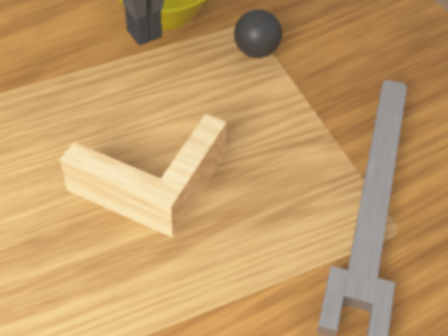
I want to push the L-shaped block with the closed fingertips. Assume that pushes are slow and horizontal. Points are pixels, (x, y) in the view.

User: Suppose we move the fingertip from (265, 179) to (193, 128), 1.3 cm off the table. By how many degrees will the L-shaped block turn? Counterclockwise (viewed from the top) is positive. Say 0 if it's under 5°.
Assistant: 31
